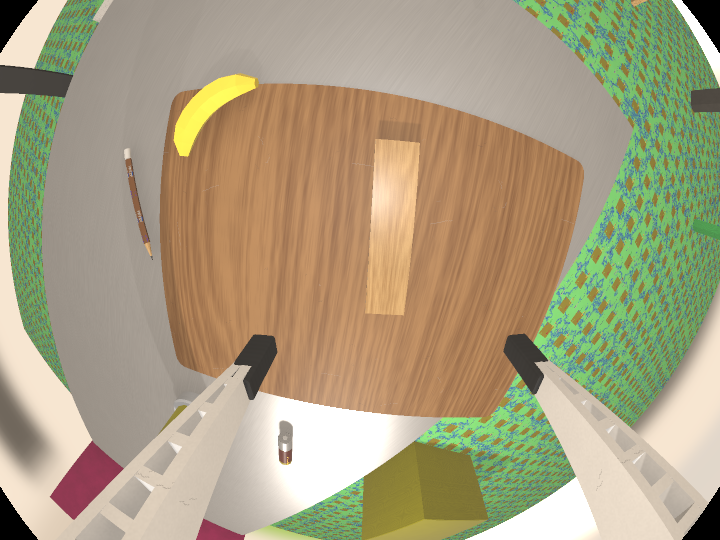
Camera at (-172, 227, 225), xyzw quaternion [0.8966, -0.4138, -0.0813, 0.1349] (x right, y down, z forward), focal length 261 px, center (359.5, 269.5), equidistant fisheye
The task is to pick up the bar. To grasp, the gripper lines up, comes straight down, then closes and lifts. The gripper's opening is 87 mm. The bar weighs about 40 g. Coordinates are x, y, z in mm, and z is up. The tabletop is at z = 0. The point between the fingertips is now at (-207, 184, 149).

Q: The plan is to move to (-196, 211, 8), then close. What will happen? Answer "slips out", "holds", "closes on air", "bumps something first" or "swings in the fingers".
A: holds
